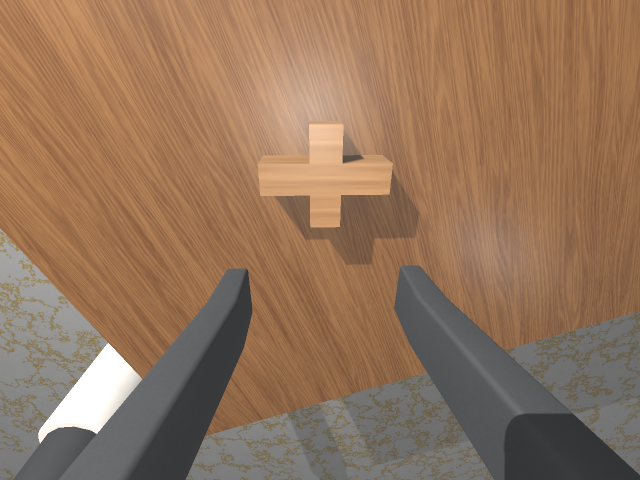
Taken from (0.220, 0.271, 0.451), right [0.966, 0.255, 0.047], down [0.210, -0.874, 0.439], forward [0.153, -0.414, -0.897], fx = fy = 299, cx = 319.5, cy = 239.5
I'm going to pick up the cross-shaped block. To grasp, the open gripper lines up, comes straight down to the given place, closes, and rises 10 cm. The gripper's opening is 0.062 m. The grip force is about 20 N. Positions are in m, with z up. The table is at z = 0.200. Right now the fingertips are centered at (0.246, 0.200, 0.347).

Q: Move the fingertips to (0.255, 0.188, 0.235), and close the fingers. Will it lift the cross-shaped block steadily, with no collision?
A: No

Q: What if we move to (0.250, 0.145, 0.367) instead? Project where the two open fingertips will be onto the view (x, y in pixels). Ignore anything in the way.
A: (231, 422) and (371, 416)

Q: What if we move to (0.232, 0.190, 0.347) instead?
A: (213, 305) and (357, 302)

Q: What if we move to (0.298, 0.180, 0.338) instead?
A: (350, 331) and (470, 327)

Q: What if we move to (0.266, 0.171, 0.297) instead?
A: (288, 286) and (386, 284)

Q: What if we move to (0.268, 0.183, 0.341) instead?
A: (293, 321) and (422, 318)

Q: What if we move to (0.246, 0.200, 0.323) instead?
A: (258, 262) and (383, 260)

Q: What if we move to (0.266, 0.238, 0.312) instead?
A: (317, 193) and (442, 192)

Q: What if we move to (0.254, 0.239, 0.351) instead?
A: (288, 215) and (457, 213)
